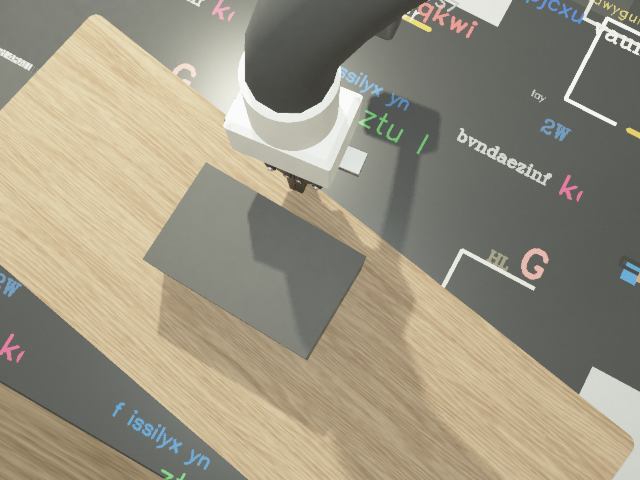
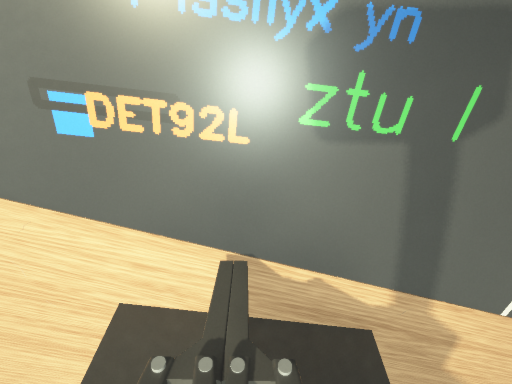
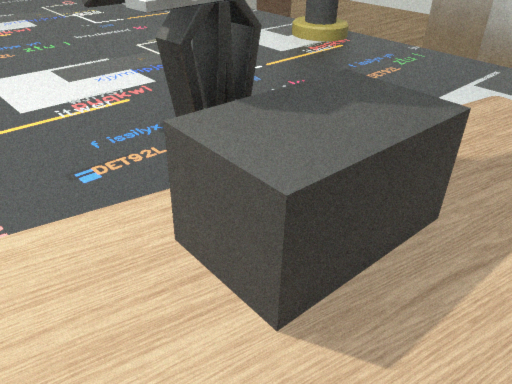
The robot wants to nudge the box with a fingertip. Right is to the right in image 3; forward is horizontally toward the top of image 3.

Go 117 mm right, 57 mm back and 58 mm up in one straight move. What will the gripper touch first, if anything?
The box
